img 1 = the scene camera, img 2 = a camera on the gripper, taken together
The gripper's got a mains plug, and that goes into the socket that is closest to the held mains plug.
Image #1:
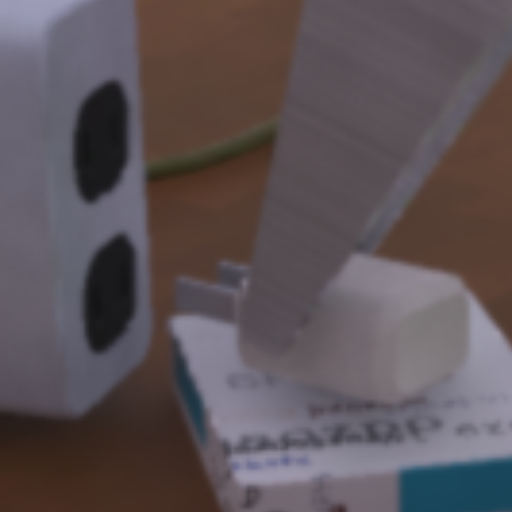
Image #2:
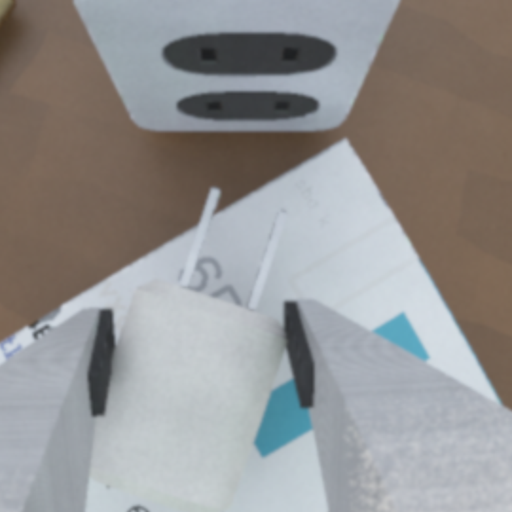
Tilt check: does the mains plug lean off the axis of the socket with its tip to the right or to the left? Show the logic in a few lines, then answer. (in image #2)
Tip at [249, 201]
50 mm back along its center line: [161, 462]
If it were straight, that would be at [247, 477]
The difference has a component of 86.9 px to the left
At about 5.53 px/mm, that's 86.9 / 5.53 = 15.7 mm
Its rear end leans asin(15.7 / 50) = 18° that way, so its tip points to the right
Answer: Right
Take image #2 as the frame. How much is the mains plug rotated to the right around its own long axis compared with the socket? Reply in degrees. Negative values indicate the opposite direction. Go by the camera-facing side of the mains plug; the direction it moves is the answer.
3
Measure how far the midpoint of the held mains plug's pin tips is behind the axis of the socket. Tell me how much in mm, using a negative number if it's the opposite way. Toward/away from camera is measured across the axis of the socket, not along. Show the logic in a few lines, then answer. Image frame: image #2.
Image #2: tip at [249, 201], socket at [248, 107]
Image #1: tip at [198, 285], socket at [111, 293]
Let g be the gap along the axis, d the offset away from image #2's camera, and s the offset to the right in image #2
s ≈ 0.1 mm
In image #2 it looks 17.0 mm out along the axis: 0.97 g + 0.26 d = 17.0
In image #1 it looks -3.2 mm across the axis (down is positive): 0.93 d - 0.37 s = -3.2
Solving: g = 18.4 mm, d = -3.4 mm
Answer: -3.4
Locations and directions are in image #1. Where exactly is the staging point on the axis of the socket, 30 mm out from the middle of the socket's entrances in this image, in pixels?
[254, 307]
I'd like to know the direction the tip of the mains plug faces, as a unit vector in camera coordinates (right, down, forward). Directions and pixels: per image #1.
[-0.77, -0.22, 0.60]
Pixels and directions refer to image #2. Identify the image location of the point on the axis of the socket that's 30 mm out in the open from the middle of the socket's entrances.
[249, 265]
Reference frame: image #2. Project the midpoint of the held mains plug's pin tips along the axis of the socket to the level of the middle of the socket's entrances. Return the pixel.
[248, 102]
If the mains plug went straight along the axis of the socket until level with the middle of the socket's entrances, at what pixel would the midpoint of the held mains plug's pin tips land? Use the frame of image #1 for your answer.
[110, 277]
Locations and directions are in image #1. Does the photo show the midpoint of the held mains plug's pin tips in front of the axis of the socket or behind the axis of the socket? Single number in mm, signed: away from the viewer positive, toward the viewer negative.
-1.2
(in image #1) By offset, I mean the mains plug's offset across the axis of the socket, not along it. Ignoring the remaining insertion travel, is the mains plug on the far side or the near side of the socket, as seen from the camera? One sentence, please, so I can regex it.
It is on the near side.
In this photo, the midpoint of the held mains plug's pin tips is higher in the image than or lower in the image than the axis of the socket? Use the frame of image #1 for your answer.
Higher
